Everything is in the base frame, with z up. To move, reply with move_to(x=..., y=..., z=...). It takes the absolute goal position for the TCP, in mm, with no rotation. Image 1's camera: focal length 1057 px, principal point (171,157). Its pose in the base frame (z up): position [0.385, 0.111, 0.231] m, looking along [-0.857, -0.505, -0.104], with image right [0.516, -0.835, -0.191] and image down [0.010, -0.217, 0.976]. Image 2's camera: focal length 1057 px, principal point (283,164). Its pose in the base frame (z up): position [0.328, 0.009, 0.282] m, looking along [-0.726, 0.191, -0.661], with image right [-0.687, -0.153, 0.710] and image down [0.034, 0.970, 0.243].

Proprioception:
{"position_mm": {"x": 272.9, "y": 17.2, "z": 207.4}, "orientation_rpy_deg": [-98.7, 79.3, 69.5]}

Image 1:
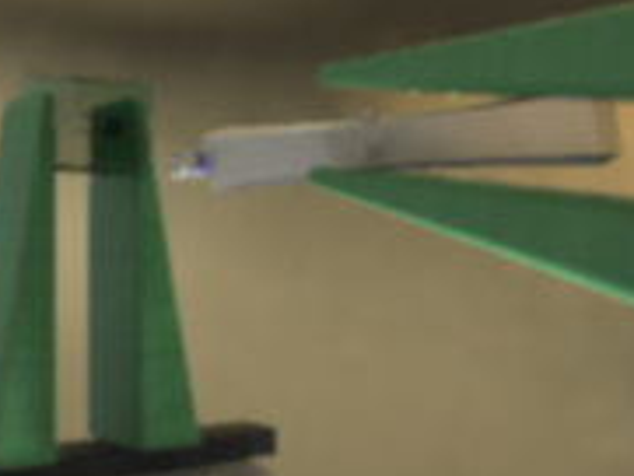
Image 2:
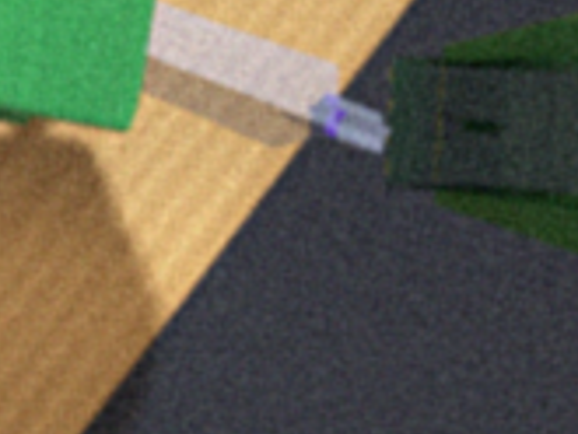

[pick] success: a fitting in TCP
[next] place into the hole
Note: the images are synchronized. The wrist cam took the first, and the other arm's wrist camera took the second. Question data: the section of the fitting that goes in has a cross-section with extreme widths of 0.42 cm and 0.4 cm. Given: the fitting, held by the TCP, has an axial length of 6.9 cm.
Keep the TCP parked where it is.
move_to(x=272.9, y=17.2, z=207.4)

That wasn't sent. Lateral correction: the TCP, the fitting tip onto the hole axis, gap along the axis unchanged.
move_to(x=273.2, y=16.7, z=202.3)

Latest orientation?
[-98.7, 79.3, 69.5]
